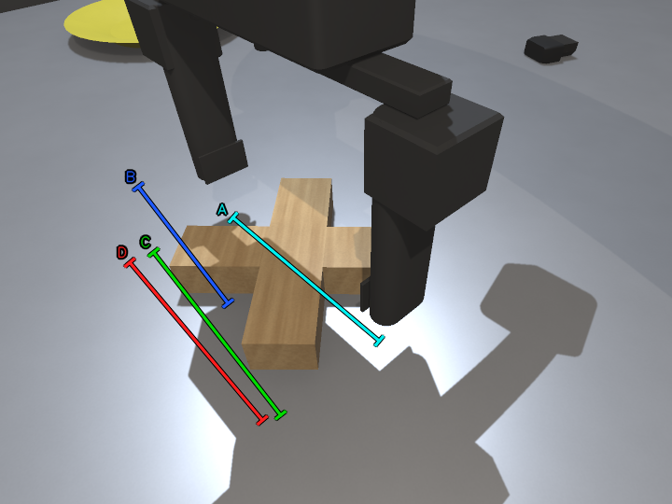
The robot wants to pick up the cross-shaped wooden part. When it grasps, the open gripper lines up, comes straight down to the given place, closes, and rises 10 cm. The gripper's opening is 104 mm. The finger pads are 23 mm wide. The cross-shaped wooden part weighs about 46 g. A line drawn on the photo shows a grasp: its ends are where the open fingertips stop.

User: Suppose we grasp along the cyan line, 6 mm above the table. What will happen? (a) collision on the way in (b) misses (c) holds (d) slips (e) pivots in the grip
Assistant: c
